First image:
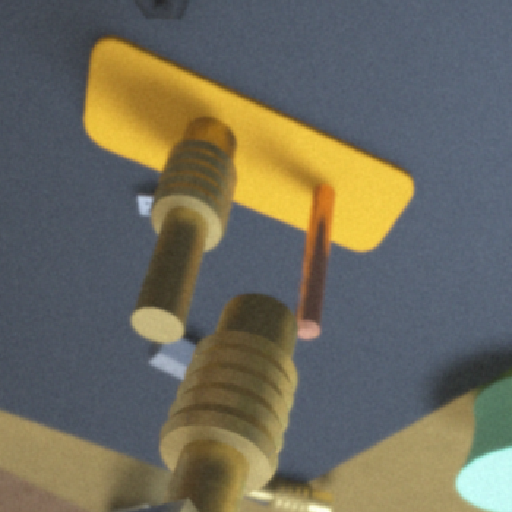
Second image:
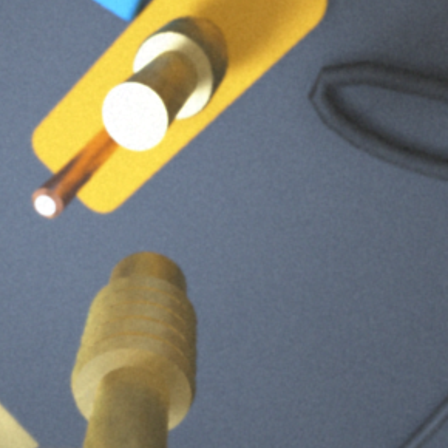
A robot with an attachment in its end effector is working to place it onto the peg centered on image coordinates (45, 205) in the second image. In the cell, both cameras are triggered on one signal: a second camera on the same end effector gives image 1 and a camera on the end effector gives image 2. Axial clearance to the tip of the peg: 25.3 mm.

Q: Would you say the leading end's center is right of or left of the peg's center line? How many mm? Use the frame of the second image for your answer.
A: right, 32.4 mm
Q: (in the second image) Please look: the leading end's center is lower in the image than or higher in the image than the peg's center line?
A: lower
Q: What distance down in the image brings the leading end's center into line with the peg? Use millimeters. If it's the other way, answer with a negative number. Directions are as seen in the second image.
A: -7.0
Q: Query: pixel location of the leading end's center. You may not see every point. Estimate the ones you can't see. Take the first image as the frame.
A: (260, 324)
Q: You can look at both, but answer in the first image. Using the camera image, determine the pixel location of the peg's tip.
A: (305, 334)
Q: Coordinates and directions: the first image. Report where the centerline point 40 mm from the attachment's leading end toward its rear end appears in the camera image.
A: (213, 468)
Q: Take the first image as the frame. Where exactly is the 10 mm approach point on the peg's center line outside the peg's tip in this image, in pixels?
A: (302, 361)
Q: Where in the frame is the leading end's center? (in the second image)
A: (148, 285)
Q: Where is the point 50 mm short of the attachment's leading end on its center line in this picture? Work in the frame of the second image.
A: (126, 441)
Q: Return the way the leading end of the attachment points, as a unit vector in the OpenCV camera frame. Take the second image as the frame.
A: [-0.05, -0.59, 0.81]
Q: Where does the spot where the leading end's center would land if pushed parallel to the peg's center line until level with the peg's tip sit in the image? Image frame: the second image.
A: (172, 237)
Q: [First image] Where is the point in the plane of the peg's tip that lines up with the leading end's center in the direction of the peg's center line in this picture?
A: (274, 243)
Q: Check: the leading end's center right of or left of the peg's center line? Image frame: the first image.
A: left
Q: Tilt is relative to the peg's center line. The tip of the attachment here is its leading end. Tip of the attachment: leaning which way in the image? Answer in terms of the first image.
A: Right
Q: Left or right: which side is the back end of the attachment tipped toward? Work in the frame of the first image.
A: Left
